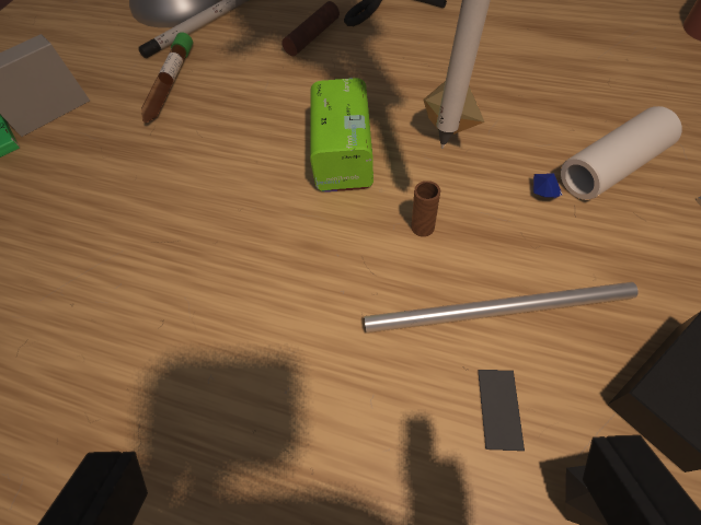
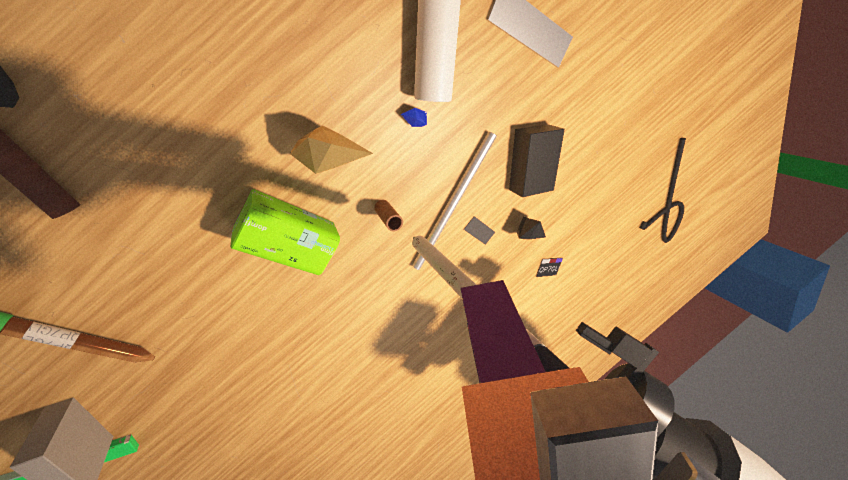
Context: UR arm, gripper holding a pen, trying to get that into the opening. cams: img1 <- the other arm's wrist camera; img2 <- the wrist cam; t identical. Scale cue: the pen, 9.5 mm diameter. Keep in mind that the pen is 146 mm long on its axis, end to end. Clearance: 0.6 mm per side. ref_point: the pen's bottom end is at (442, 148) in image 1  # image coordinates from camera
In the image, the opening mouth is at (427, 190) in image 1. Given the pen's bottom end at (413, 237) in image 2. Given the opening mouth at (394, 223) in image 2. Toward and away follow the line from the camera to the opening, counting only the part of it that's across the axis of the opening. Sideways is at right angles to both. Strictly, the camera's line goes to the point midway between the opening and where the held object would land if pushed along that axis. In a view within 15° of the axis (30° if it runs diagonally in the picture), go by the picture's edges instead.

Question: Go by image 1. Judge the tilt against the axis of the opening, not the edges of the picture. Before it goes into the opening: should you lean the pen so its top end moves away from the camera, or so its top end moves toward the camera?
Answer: toward
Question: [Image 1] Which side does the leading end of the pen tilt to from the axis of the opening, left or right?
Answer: Left
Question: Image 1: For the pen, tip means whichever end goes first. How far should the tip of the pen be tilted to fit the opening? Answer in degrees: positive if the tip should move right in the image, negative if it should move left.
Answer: +4°
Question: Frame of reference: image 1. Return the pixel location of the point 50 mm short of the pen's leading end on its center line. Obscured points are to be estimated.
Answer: (468, 33)
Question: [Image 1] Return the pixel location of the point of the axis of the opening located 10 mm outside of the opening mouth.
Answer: (429, 177)
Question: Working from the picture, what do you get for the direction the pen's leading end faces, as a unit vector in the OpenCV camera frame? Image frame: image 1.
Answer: [-0.04, 0.64, 0.77]
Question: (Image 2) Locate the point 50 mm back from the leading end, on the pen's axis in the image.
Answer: (441, 264)
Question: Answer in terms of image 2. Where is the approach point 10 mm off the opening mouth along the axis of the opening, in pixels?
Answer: (399, 229)
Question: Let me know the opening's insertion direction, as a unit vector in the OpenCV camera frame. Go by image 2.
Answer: [-0.40, -0.46, 0.79]
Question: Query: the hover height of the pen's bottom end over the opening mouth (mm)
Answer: 30 mm
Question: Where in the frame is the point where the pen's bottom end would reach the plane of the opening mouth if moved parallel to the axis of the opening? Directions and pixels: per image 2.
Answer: (398, 219)
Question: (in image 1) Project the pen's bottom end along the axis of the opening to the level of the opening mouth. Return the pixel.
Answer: (435, 191)
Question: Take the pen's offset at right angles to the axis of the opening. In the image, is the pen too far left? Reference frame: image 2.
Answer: No
